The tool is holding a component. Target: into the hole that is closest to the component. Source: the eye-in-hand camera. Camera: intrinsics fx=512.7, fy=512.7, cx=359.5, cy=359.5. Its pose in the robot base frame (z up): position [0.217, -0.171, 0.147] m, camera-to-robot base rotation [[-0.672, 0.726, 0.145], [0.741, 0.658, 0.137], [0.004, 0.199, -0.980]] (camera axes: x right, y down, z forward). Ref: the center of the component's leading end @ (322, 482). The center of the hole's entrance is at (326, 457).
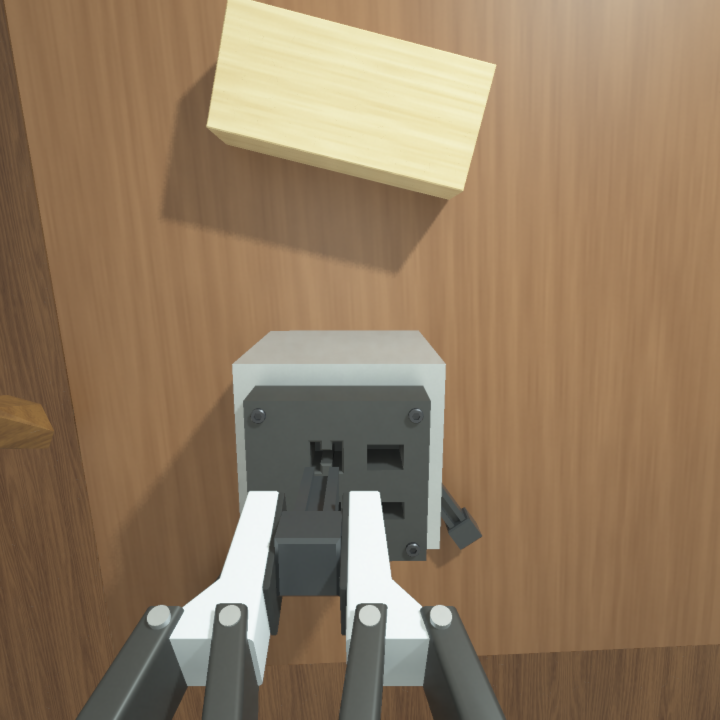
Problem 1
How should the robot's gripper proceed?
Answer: It's lined up and straight, so push it straight in.

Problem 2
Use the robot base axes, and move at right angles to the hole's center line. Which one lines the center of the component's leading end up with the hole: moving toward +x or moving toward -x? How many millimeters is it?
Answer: 0.2 mm -x

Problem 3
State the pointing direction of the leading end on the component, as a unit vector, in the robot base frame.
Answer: [0.00, 0.00, -1.00]

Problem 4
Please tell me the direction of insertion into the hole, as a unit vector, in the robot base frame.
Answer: [0.00, 0.00, -1.00]

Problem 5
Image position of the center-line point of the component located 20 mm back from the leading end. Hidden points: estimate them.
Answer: (317, 512)

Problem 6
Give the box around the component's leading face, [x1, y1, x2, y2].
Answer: [304, 466, 339, 498]

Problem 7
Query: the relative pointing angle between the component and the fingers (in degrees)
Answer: 21.8

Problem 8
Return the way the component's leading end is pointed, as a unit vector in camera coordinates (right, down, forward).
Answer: [0.00, -0.20, 0.98]

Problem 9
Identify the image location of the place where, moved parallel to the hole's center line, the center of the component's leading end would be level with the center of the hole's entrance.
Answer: (326, 458)
